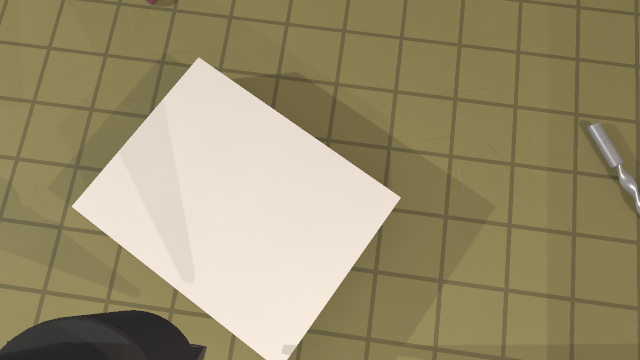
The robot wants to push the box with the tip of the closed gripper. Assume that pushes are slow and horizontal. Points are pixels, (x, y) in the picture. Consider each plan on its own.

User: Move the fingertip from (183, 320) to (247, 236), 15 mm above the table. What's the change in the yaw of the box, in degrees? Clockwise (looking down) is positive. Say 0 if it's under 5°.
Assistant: -16

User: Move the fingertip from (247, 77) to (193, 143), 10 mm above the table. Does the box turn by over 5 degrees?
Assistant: Yes

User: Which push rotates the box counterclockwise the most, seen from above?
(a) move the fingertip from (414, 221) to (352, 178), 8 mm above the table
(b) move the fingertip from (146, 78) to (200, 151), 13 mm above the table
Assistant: (a)

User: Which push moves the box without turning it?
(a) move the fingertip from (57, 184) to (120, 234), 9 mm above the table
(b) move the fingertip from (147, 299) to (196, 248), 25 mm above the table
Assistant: (b)

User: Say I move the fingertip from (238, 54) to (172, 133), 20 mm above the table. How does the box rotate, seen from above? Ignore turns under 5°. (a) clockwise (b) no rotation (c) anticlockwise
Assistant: c

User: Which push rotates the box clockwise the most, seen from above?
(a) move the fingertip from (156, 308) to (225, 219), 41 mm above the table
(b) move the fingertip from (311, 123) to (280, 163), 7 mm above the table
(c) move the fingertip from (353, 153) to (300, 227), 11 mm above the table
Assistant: (c)
